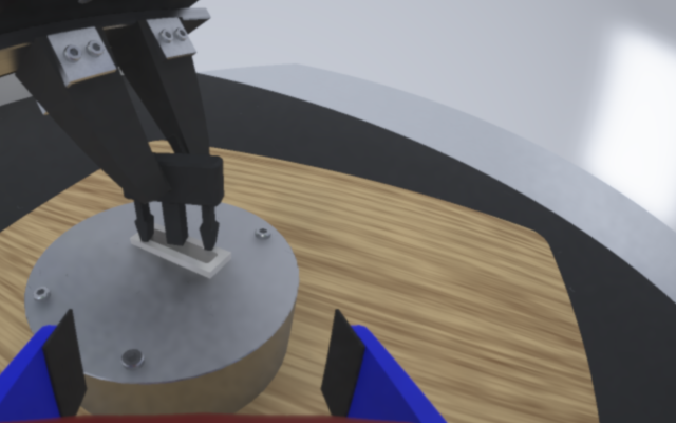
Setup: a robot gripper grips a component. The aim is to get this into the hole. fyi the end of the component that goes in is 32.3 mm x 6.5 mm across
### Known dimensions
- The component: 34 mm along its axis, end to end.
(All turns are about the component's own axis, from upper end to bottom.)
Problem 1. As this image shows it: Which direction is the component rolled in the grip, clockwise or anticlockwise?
anticlockwise
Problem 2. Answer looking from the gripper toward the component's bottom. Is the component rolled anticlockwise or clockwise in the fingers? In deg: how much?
anticlockwise, 19°
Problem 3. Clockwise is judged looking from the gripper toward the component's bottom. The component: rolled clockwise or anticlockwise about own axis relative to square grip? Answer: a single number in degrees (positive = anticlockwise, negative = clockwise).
19
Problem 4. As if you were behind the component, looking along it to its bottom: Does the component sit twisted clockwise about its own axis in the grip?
no
